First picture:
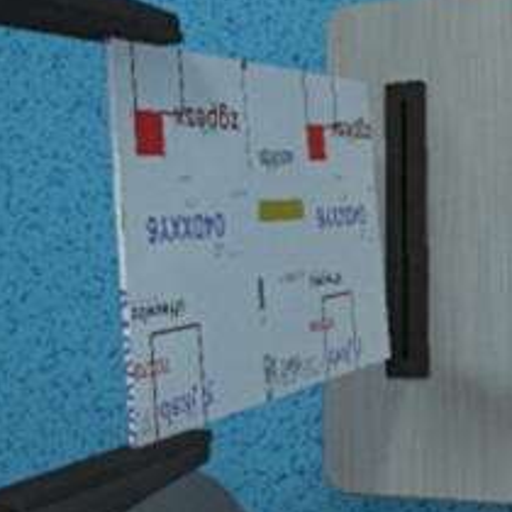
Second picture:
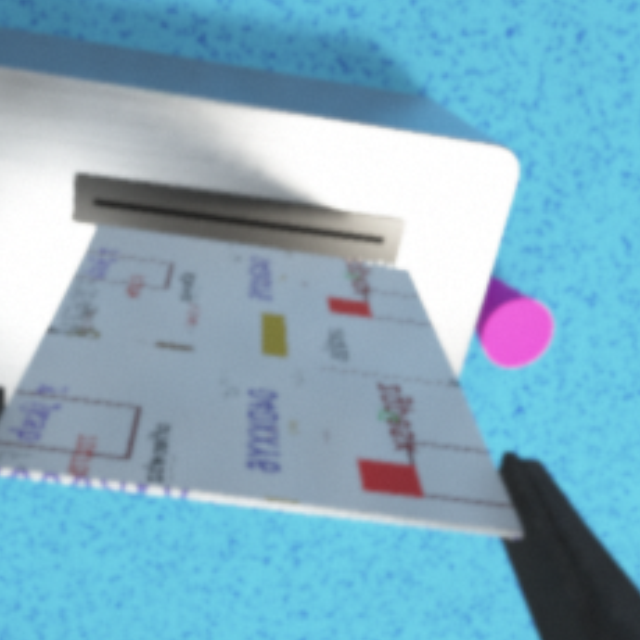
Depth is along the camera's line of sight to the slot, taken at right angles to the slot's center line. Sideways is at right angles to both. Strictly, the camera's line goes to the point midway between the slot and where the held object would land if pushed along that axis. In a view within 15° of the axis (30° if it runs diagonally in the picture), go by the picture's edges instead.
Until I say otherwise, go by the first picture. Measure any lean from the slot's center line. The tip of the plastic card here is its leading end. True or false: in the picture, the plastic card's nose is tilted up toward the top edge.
True

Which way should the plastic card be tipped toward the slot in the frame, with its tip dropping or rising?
dropping

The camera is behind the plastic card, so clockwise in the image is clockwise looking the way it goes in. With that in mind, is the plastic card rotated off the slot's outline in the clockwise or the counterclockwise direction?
It's rotated off in the counterclockwise direction.

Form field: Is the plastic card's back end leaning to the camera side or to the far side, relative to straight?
The back end leans 2° to the camera side.

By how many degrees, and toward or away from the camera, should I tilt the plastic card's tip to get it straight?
2 degrees, toward the camera.

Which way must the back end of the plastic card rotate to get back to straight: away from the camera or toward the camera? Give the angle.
Away from the camera, 2°
